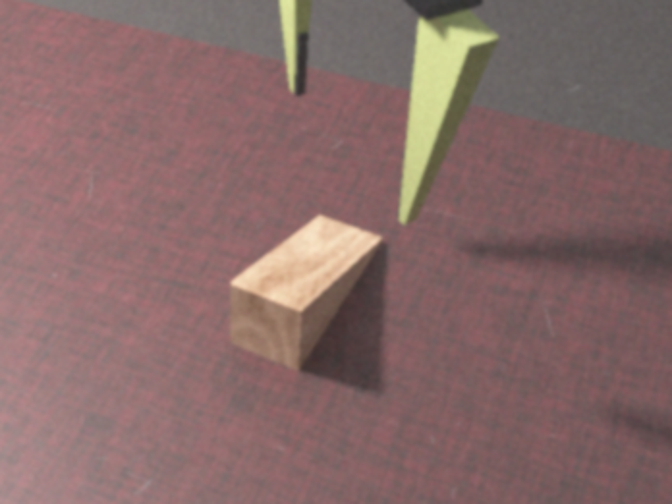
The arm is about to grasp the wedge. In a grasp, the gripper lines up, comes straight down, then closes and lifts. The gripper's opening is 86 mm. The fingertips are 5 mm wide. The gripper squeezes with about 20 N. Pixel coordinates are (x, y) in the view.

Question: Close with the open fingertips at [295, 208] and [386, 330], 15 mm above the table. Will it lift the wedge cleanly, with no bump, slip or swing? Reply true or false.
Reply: false
